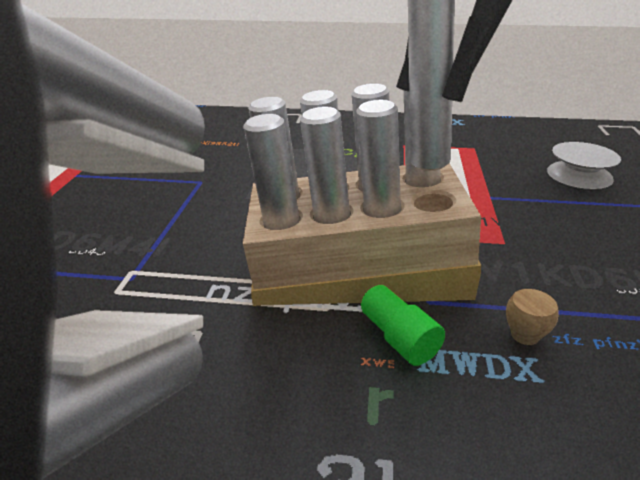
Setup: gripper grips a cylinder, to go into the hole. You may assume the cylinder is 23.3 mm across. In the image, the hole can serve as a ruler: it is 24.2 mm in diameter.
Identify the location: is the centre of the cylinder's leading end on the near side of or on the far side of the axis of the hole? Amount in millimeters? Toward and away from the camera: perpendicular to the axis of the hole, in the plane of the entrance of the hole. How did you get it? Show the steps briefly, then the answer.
Tip at [430, 163], hole at [433, 200]
Gap along the axis ≈ 26.5 mm
Pushed straight in, it lands at [430, 202]
Its miss has a component of 1.7 px to the near side
Scale that way ≈ 0.79 px/mm
Offset = 1.7 / 0.79 = 2.2 mm
So: near side, 2.2 mm
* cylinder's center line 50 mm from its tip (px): [430, 79]
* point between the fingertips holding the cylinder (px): [427, 94]
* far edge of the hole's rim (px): [433, 191]
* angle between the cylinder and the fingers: 31 degrees
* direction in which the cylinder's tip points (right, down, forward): [0.12, 0.83, 0.55]
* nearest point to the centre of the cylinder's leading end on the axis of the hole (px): [433, 161]
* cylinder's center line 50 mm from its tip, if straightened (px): [431, 79]
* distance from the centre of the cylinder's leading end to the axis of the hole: 2.7 mm
